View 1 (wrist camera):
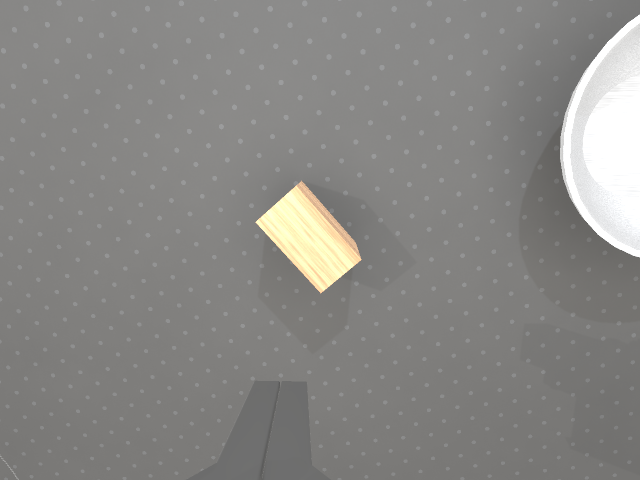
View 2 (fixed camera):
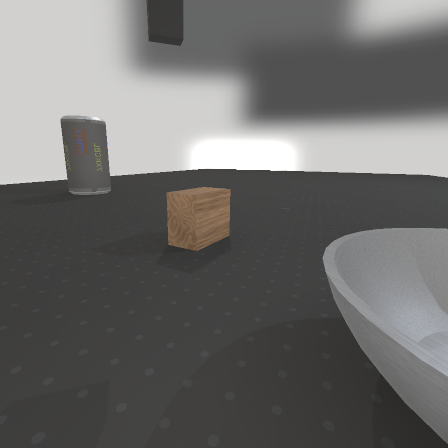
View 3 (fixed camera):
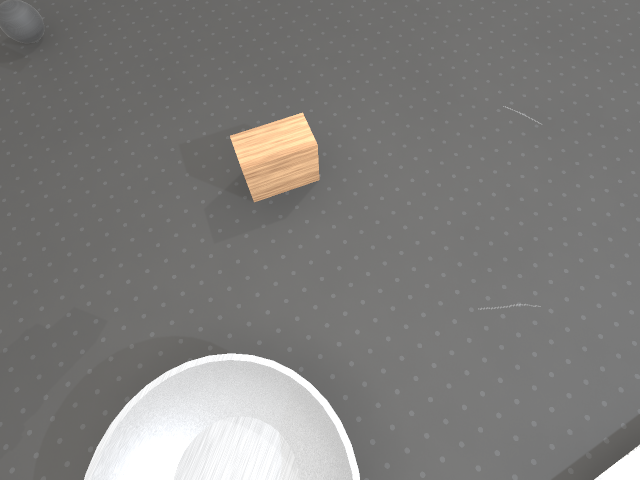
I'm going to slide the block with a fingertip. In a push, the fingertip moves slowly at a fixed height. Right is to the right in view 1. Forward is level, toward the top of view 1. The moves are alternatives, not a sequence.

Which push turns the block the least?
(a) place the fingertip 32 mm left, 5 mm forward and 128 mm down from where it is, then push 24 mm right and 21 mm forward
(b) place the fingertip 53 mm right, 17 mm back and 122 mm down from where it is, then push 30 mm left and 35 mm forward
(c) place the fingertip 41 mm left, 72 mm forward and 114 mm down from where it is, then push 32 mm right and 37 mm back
(c)

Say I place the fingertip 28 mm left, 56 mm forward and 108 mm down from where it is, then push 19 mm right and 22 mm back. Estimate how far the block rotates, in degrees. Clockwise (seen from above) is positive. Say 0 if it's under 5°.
0
